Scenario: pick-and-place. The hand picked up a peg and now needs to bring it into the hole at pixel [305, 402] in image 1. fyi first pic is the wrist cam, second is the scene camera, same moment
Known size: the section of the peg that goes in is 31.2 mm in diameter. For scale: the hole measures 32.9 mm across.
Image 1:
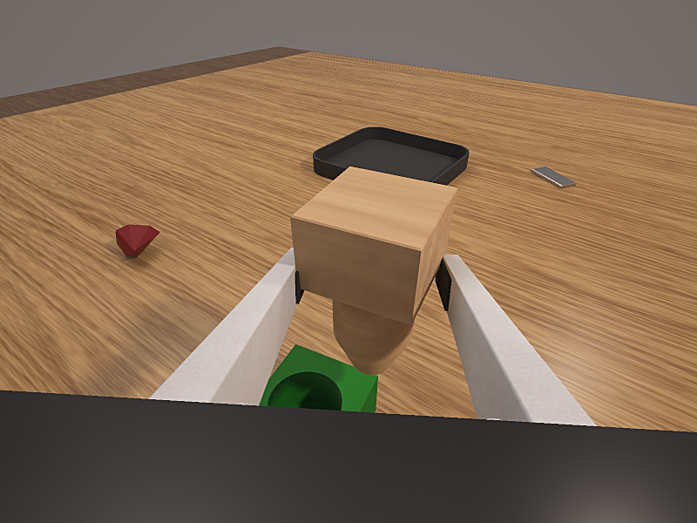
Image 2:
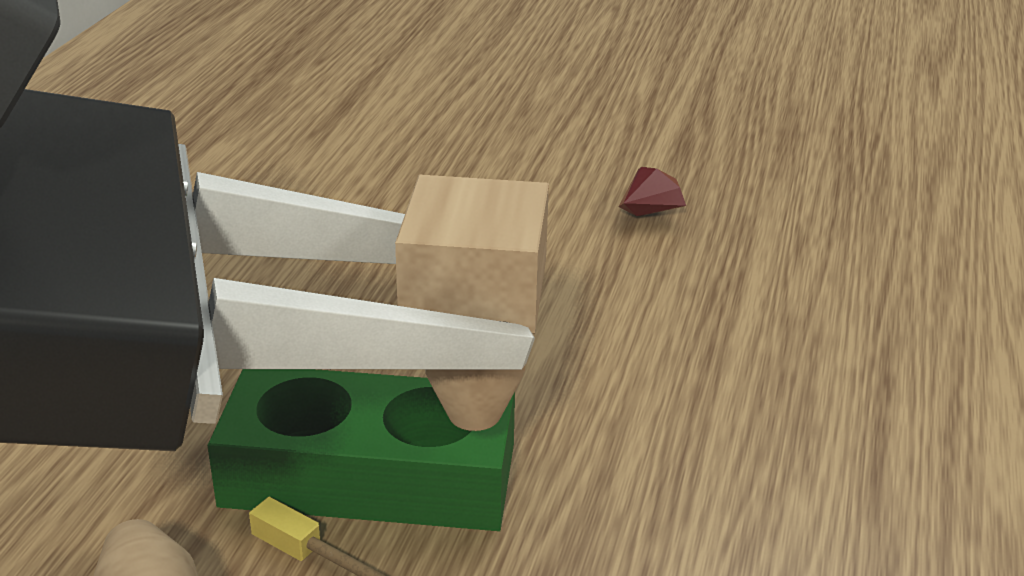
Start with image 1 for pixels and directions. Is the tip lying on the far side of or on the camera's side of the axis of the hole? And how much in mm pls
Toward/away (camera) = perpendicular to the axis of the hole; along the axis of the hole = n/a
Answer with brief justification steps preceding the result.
Image 1: tip at [371, 358], hole at [305, 402]
Image 2: tip at [474, 413], hole at [430, 416]
Let g be the gap along the axis, d the offset away from image 1's camera, and s the offset to the right in image 1
s ≈ 29.2 mm
In image 1 it looks 12.6 mm out along the axis: 0.56 g + 0.82 d - 0.12 s = 12.6
In image 2 it looks 14.1 mm across the axis (right is positive): 0.95 d + 0.33 s = 14.1
Solving: g = 21.9 mm, d = 4.7 mm
Answer: Far side, 4.7 mm
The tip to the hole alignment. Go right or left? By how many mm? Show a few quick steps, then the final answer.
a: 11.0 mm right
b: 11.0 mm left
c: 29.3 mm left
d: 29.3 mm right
Tip at [371, 358], hole at [305, 402]
Gap along the axis ≈ 21.4 mm
Pushed straight in, it lands at [369, 389]
Its miss has a component of 65.3 px right
Scale that way ≈ 2.23 px/mm
Offset = 65.3 / 2.23 = 29.3 mm
Answer: c
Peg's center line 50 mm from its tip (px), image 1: [376, 264]
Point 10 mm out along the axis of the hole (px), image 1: [303, 388]
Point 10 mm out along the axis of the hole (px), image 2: [430, 393]
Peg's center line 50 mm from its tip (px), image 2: [475, 283]
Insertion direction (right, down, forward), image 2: [-0.02, 0.84, 0.55]
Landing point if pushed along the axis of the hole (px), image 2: [474, 464]
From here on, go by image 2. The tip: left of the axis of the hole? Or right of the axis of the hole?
Right
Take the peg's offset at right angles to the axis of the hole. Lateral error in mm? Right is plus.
14.7 mm
